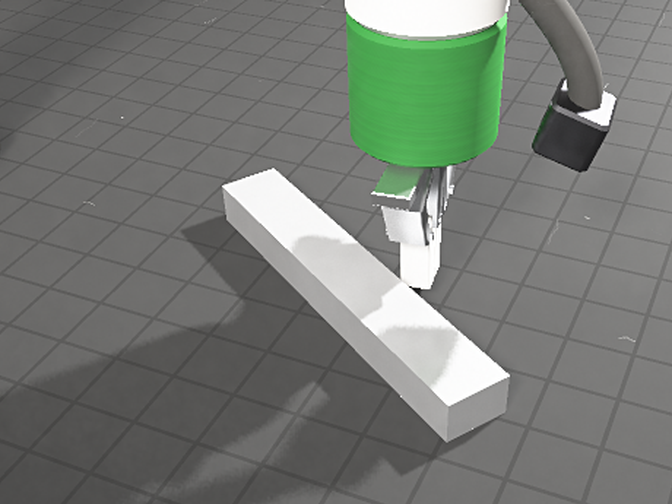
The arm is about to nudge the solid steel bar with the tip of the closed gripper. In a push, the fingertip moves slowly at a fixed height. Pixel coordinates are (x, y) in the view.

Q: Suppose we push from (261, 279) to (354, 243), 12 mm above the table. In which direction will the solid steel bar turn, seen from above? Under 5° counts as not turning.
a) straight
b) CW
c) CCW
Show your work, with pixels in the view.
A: In the view, it goes mostly right.
The center of mass is at (348, 286).
The push's line passes above the center of mass.
Pushing right, above the center of mass, turns it clockwise.
Answer: b
